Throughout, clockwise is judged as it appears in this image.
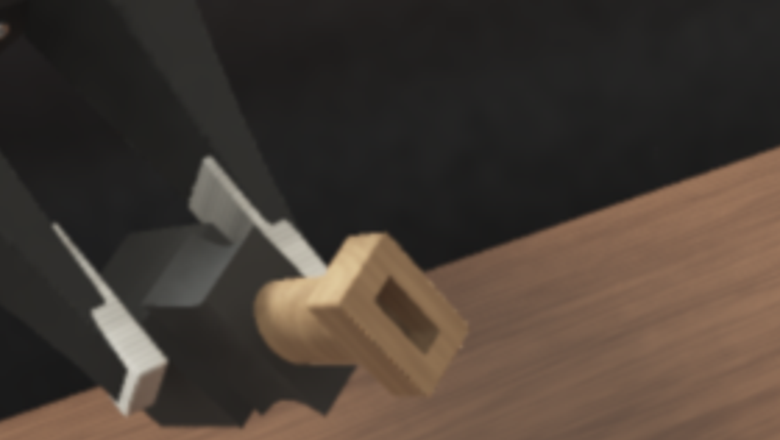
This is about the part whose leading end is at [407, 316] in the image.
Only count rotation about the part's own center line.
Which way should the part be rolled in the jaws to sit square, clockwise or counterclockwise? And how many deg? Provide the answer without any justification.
Clockwise, 26°
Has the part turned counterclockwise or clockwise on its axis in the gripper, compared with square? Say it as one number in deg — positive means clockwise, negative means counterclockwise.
-26
